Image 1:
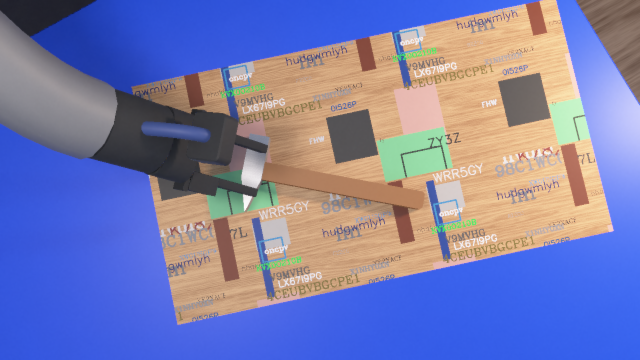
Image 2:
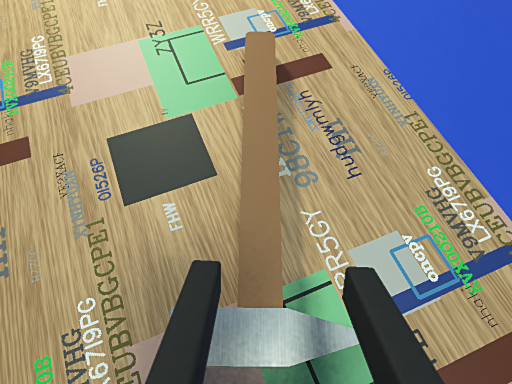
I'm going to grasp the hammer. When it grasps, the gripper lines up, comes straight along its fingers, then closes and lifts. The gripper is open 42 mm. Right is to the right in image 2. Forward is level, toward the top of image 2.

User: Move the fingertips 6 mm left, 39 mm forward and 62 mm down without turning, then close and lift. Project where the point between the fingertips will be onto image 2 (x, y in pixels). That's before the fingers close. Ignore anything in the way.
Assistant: (259, 236)

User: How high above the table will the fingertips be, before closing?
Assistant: 11 mm

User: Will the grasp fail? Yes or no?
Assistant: No

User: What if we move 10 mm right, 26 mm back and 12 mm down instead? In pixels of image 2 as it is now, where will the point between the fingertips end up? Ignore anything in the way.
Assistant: (310, 366)

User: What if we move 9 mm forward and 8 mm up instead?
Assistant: (283, 247)

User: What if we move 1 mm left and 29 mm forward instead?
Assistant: (275, 204)

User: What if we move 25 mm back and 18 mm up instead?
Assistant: (290, 357)
